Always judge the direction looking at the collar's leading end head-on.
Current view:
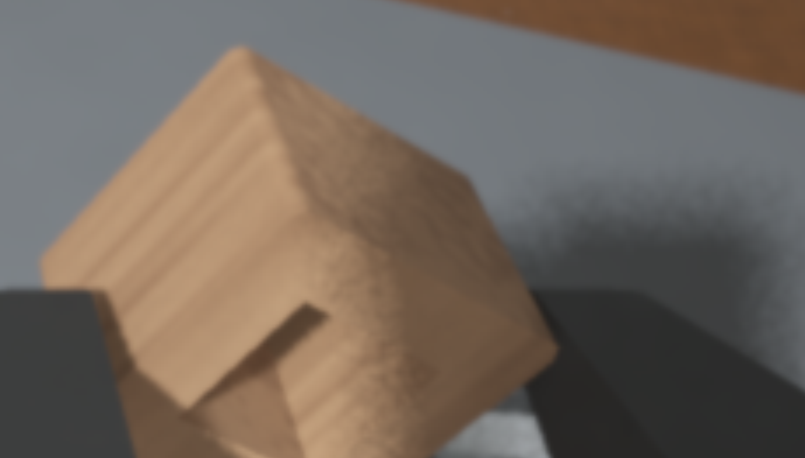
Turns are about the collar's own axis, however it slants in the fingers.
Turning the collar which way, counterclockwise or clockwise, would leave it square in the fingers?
Clockwise
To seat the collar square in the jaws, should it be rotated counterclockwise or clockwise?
Clockwise
